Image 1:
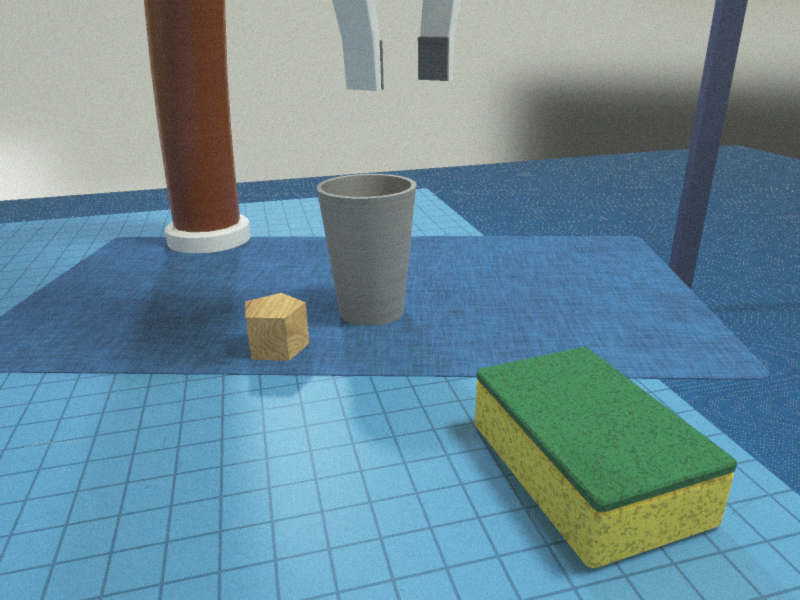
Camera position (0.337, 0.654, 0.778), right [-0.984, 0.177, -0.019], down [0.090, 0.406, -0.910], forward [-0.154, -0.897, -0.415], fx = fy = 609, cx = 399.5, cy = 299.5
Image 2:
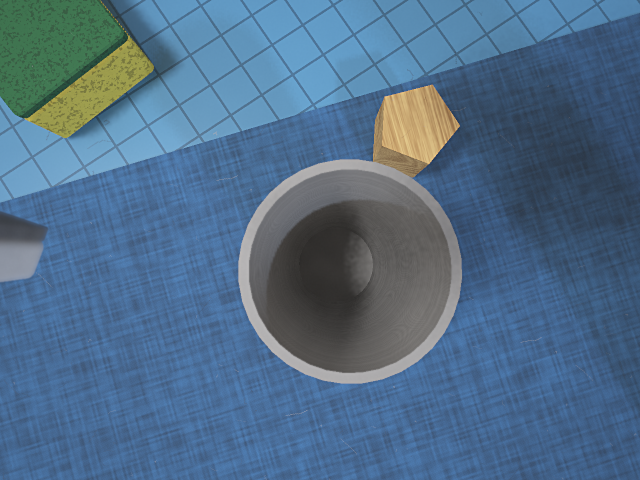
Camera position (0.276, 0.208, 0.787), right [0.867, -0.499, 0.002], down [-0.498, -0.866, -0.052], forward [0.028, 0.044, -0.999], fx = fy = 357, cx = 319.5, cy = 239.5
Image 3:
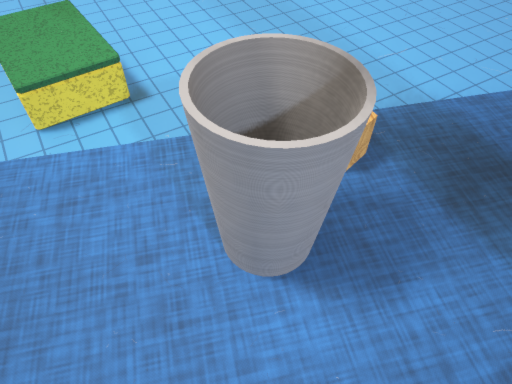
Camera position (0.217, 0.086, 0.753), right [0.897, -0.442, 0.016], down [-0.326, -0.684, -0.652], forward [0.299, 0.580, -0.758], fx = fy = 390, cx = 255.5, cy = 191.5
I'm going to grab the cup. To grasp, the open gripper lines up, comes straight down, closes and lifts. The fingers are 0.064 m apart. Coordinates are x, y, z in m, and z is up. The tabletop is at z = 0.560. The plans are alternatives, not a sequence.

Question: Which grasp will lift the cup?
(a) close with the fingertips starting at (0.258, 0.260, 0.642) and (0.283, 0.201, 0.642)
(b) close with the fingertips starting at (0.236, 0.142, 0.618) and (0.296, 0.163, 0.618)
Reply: (a)

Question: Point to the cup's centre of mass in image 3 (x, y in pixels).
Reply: (270, 177)

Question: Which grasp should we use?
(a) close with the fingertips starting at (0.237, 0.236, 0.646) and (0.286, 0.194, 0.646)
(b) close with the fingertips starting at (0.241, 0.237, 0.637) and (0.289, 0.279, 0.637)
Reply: (a)

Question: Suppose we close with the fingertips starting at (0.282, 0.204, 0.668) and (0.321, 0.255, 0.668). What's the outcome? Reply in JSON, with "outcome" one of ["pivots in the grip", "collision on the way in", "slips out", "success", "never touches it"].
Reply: {"outcome": "never touches it"}

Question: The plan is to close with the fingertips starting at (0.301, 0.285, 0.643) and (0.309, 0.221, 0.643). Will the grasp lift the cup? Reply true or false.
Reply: false
